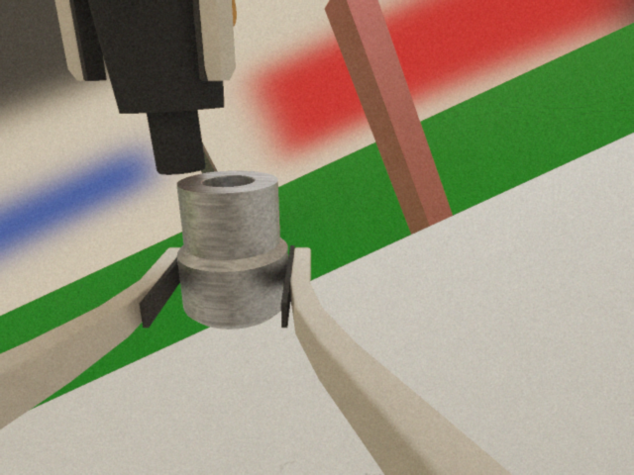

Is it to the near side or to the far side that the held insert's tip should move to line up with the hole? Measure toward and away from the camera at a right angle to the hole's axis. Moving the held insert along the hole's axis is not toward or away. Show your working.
Leading end at (181, 170), hole at (228, 180)
Gap along the axis ≈ 1.3 mm
Pushed straight in, it lands at (182, 177)
Its miss has a component of 6.5 px to the far side
Scale that way ≈ 1.11 px/mm
Offset = 6.5 / 1.11 = 5.9 mm
Answer: Near side
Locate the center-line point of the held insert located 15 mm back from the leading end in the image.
(169, 90)
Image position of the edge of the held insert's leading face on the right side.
(204, 168)
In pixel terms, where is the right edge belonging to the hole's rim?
(254, 179)
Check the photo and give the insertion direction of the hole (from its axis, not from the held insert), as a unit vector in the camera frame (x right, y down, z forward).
[0.00, 0.94, 0.35]
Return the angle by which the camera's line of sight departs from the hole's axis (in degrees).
77°
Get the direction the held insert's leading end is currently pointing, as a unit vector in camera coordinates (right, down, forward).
[0.06, 0.94, 0.33]
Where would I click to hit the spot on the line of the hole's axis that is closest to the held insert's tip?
(227, 174)
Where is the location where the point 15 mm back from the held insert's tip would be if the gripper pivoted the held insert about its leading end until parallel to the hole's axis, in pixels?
(172, 90)
